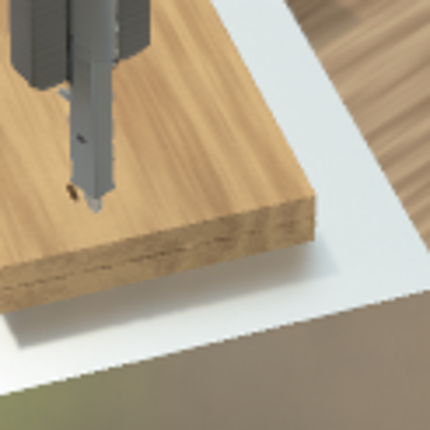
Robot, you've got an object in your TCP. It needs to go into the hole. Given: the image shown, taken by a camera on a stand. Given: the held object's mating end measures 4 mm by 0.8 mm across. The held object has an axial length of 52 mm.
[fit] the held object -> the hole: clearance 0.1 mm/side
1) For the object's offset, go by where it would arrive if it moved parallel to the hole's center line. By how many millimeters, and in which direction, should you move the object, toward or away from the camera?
14.2 mm away from the camera
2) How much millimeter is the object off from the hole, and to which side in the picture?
3.1 mm to the right
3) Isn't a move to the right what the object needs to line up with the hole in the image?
No
